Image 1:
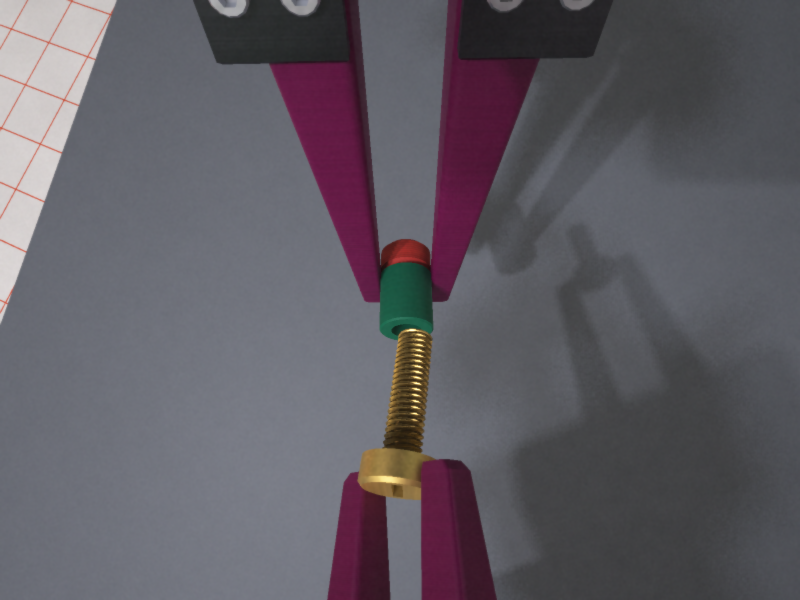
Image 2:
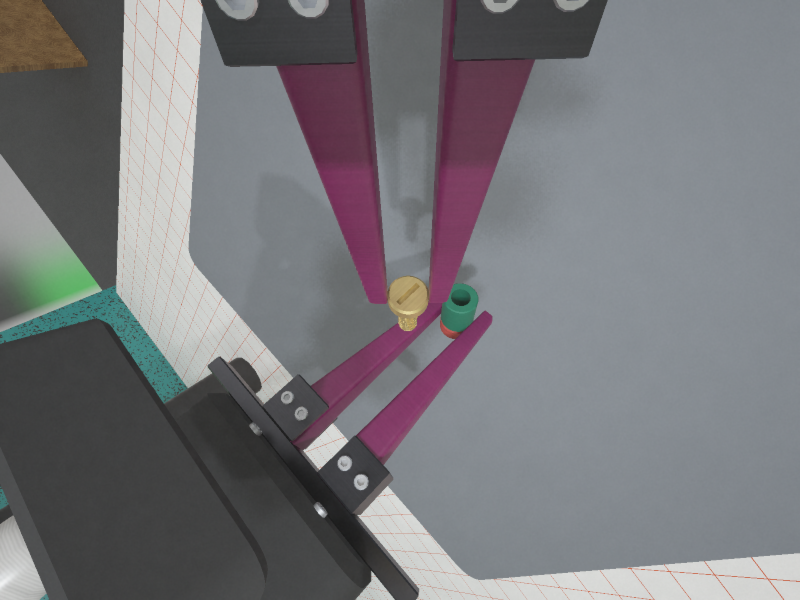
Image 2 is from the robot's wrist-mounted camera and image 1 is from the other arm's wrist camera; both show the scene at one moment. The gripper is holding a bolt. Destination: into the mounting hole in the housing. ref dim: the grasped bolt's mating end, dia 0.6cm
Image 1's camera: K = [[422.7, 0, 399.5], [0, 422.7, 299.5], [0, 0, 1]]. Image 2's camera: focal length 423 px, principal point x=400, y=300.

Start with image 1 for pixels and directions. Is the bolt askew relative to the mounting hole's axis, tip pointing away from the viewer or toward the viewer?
away

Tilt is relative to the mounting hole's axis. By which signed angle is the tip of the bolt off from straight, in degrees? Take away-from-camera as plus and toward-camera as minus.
+6°

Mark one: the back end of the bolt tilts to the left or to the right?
left

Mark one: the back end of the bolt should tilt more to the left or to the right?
right

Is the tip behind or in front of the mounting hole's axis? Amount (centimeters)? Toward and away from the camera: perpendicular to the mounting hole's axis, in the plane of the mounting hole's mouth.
in front, 2.64 cm
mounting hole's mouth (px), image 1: x=406, y=330
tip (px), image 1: x=415, y=336
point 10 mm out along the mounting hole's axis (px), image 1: x=406, y=370
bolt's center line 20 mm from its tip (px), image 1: x=401, y=455
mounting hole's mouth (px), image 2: x=460, y=297
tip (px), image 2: x=407, y=322
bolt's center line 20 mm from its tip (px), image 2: x=408, y=300
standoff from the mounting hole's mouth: 1.36 cm
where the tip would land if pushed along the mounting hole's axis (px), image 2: x=408, y=340
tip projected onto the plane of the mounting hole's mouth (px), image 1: x=414, y=270
